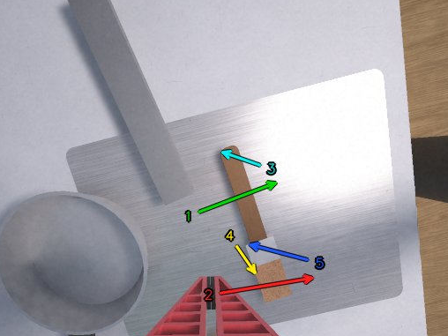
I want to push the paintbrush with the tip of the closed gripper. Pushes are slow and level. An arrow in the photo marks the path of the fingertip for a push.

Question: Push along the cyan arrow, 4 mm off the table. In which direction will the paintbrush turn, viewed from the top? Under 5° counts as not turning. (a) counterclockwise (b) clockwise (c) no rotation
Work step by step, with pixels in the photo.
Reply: The push goes from (259, 165) to (222, 152).
In the photo, it goes mostly left.
The center of mass is at (256, 234).
The push's line passes above the center of mass.
Pushing left, above the center of mass, turns it counterclockwise.
Answer: a
